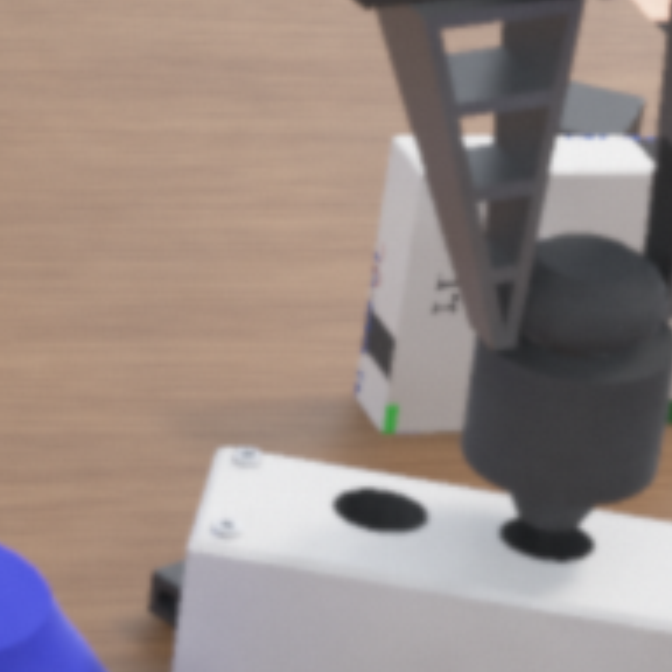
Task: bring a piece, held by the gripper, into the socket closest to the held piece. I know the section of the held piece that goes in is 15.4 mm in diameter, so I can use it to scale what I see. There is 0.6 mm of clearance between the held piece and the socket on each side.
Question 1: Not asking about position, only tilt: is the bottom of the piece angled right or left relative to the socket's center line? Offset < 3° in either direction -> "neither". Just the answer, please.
neither
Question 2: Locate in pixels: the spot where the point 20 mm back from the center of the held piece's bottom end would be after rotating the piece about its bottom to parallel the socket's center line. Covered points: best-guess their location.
(570, 403)
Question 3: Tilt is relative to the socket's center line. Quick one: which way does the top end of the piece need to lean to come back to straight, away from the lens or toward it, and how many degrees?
Away from the lens, 4°
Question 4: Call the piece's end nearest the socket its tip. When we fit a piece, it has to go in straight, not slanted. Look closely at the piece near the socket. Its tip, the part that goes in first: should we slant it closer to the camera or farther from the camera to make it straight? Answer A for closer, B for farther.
A
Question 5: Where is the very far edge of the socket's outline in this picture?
(550, 516)
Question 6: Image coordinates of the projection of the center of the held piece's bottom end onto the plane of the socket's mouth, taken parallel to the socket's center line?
(545, 537)
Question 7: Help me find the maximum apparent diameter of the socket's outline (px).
99
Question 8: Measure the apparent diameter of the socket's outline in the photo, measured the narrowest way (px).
45
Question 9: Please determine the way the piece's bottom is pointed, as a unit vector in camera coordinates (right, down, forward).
[-0.11, 0.78, 0.61]
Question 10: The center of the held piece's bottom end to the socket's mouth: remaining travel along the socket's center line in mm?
5 mm
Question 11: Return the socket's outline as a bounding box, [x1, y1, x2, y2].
[498, 515, 595, 562]
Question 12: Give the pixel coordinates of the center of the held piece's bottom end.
(550, 511)
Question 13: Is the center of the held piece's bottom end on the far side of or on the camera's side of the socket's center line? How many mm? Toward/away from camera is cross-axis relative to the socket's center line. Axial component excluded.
0 mm
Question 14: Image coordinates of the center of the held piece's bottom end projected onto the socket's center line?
(551, 512)
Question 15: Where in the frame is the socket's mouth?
(547, 538)
